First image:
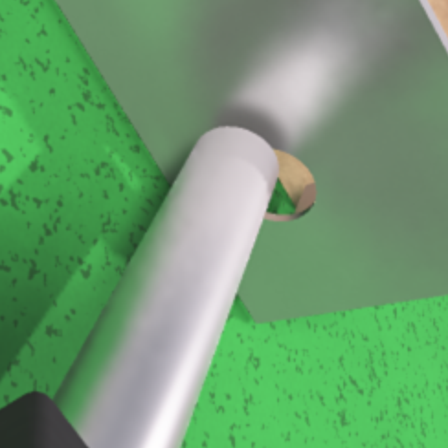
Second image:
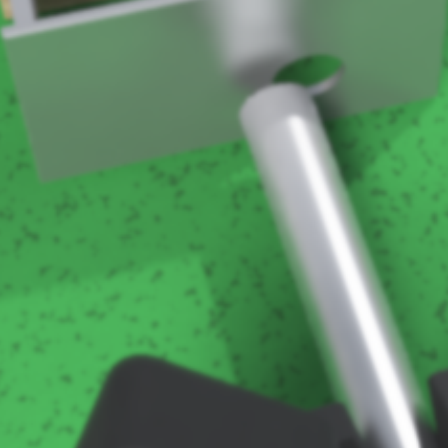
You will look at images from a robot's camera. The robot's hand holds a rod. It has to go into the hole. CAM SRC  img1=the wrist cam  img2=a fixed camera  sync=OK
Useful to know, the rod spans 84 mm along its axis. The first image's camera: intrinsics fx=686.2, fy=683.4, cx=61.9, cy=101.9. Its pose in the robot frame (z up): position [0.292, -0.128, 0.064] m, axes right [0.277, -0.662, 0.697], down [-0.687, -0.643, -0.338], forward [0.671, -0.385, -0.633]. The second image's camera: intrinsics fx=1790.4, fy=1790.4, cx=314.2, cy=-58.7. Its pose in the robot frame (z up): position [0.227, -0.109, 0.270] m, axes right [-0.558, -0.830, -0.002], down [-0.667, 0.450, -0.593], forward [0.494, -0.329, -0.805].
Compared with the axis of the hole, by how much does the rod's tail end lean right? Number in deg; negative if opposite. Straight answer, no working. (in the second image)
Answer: 3
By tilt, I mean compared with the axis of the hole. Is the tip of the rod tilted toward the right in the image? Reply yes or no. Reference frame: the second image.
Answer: no
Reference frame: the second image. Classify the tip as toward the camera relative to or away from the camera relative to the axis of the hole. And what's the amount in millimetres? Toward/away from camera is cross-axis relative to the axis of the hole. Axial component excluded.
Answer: Away, 0.5 mm
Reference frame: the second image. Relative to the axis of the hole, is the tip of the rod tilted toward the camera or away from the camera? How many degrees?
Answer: Away, 1°
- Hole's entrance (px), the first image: (271, 185)
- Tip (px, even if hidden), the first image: (236, 160)
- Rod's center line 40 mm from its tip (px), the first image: (138, 374)
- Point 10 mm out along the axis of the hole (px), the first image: (253, 223)
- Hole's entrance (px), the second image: (308, 76)
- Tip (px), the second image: (273, 102)
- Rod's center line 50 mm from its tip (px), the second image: (369, 373)
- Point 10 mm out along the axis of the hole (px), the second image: (323, 126)
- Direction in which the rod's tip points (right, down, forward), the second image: [-0.30, -0.76, 0.58]
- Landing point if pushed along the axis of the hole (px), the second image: (270, 89)
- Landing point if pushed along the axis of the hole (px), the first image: (241, 151)
